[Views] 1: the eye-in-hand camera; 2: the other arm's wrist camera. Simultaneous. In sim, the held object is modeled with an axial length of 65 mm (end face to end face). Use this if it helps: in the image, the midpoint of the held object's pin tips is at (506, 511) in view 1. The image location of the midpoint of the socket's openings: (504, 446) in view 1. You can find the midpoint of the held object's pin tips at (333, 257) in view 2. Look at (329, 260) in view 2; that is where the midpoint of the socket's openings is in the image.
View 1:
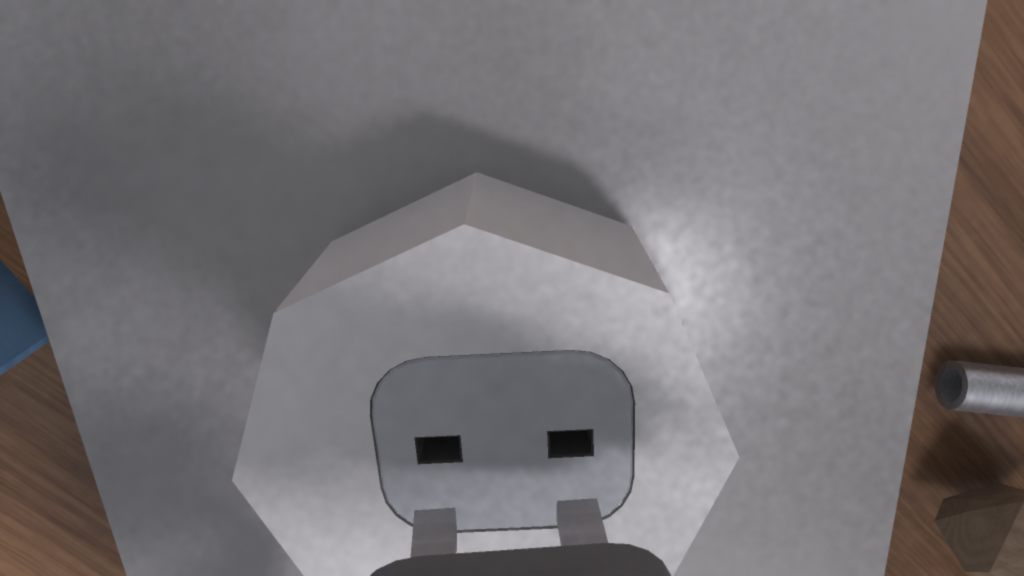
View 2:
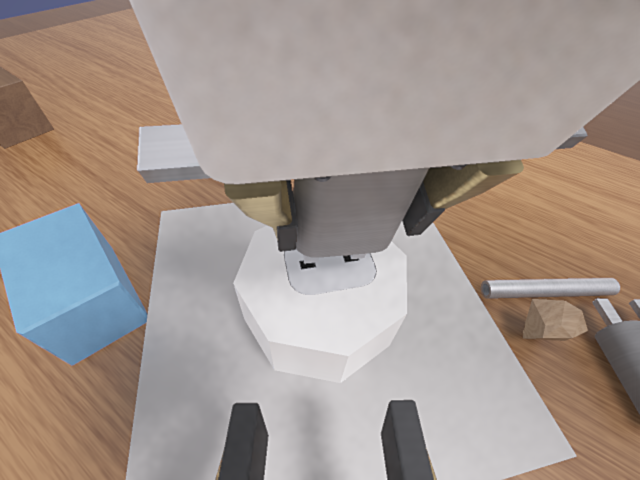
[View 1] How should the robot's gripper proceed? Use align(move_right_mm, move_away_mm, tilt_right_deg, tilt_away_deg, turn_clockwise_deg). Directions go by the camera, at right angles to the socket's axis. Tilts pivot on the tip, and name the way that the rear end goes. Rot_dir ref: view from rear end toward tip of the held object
align(-0.5, -5.4, -4, -4, -2)
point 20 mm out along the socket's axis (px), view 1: (502, 529)
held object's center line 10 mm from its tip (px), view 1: (510, 561)
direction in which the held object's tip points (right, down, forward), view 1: [-0.08, -0.42, 0.90]
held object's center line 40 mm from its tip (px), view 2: (351, 195)
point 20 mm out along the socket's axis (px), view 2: (332, 234)
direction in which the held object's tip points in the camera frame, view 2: [-0.12, 0.60, 0.79]
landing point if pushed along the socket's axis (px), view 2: (332, 269)
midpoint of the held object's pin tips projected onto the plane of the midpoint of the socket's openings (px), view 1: (507, 473)
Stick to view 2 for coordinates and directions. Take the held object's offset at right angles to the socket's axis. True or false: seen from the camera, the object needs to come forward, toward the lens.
False
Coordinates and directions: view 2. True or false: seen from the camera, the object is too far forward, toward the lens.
True
